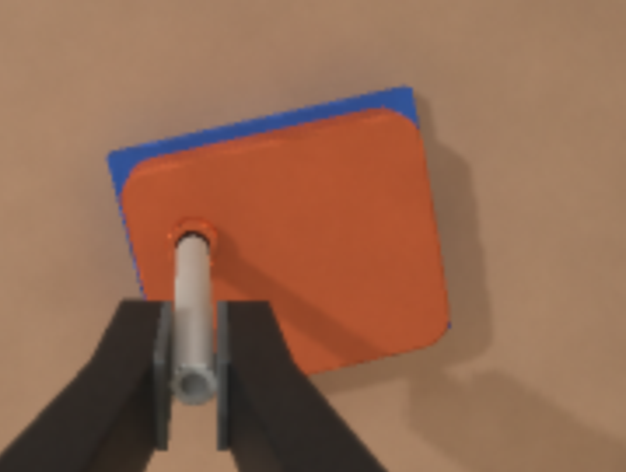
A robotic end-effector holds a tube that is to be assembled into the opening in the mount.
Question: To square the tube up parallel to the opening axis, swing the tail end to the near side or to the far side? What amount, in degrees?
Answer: 0°

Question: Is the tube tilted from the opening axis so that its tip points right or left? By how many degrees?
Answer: left, 1°

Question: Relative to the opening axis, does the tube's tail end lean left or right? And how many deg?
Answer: right, 1°

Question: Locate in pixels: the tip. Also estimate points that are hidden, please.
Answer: (192, 251)

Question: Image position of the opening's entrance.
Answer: (192, 247)

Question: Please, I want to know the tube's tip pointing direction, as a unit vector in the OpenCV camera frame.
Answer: [-0.02, -0.20, 0.98]

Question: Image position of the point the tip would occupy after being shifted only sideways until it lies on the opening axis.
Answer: (192, 249)

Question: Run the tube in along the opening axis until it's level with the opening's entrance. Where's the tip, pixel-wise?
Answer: (192, 250)

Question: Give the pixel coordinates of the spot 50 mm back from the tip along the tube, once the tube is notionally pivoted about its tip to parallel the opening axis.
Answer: (187, 329)
